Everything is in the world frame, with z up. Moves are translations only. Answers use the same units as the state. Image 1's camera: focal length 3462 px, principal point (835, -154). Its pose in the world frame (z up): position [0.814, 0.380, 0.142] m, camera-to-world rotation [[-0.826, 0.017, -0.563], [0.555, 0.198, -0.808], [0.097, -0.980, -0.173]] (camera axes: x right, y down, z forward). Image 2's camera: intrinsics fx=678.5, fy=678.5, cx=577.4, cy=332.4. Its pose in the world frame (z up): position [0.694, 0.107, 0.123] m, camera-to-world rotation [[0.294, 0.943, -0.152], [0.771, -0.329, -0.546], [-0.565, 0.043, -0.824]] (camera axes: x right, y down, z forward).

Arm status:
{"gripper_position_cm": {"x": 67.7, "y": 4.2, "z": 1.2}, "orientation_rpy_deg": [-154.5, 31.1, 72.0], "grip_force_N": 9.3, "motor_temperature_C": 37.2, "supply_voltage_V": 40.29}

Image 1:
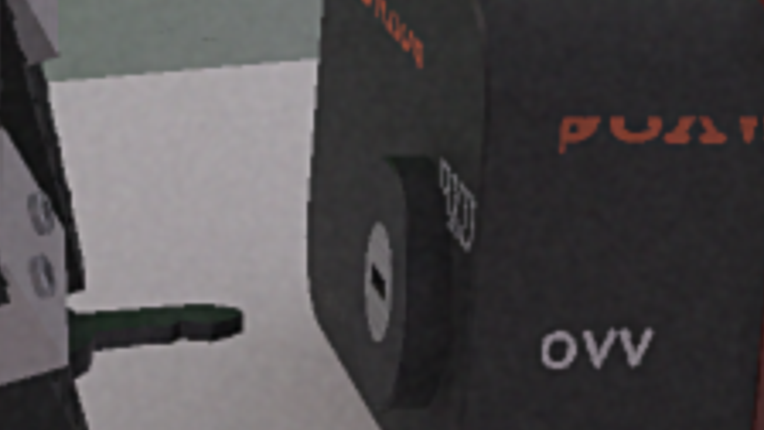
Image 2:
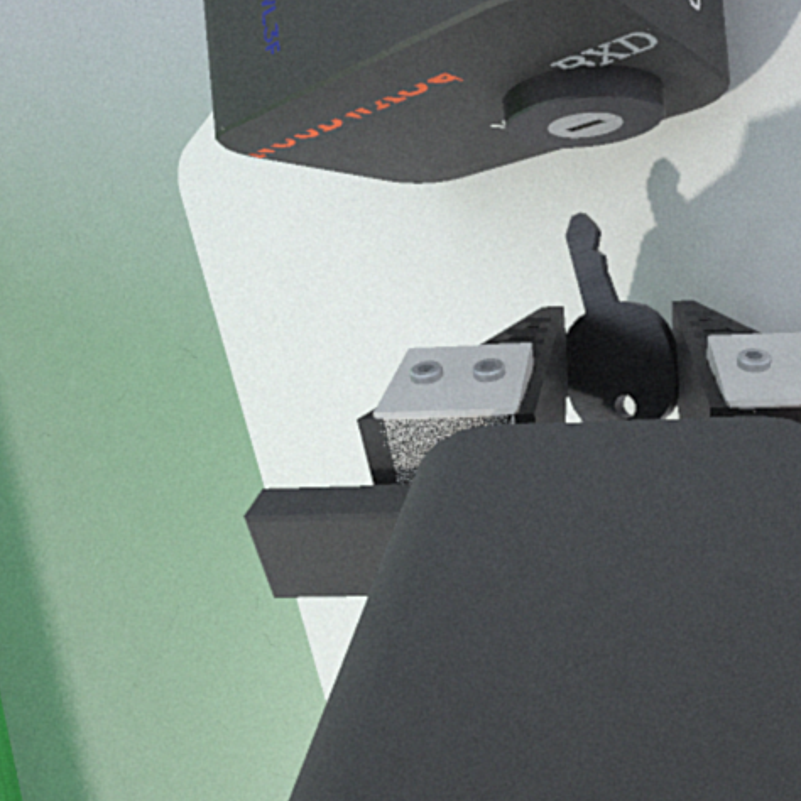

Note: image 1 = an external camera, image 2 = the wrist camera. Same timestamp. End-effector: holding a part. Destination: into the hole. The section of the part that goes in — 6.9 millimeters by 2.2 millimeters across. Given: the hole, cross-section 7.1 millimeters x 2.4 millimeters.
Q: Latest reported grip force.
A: 9.3 N
